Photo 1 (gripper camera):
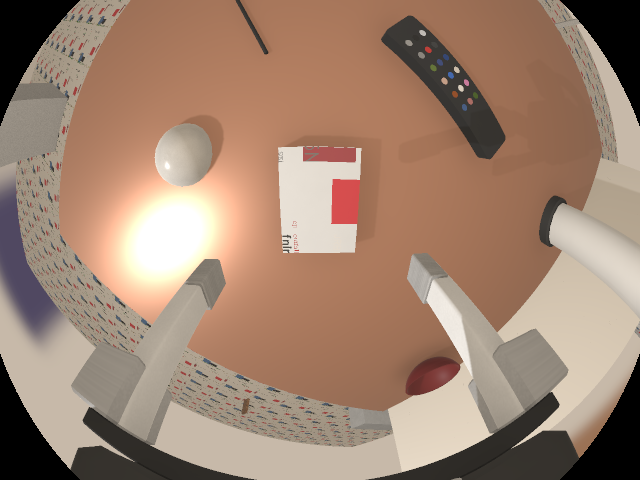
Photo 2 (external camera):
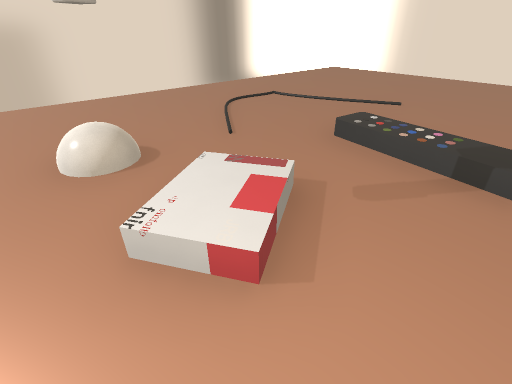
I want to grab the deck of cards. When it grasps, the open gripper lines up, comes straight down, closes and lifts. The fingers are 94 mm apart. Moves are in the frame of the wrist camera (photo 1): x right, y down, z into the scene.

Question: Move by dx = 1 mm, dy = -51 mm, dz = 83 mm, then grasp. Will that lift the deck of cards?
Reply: Yes
